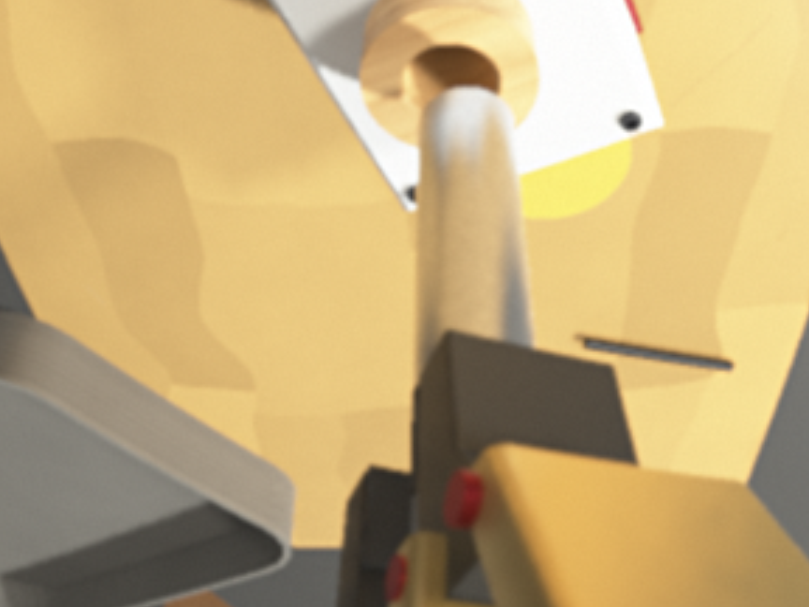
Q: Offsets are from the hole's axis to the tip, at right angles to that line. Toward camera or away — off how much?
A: 1 mm away from the camera.
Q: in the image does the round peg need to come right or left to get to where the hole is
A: left
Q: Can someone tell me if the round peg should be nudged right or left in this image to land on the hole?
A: It should be nudged left.
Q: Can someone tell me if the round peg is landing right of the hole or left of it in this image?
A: It's landing right of it.
